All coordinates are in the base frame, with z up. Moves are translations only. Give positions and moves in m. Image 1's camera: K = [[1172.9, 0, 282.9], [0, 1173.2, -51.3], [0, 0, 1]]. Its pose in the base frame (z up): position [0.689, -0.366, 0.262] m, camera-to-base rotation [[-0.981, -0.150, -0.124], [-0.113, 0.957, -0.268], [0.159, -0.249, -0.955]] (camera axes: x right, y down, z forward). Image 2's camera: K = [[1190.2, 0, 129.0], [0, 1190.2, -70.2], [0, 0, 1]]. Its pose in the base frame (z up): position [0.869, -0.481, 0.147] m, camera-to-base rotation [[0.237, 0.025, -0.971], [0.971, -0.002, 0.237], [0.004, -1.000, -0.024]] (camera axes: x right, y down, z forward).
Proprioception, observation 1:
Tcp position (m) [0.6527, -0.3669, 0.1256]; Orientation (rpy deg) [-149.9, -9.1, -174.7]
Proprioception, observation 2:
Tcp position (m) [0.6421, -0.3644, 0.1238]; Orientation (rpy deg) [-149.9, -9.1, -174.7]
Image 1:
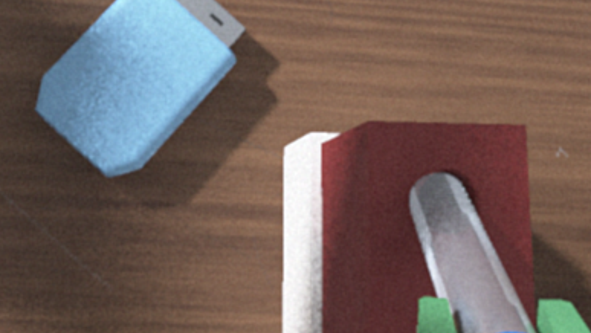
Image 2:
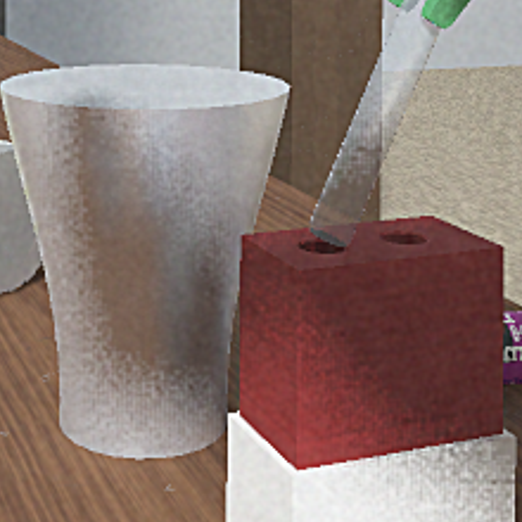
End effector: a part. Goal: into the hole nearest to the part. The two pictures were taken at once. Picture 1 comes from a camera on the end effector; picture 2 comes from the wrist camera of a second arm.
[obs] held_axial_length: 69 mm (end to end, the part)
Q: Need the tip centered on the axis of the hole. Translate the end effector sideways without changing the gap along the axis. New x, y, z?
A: [0.6394, -0.3643, 0.1238]

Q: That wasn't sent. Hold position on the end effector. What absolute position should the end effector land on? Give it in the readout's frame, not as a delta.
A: [0.6421, -0.3644, 0.1238]

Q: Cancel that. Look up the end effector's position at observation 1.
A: [0.6527, -0.3669, 0.1256]
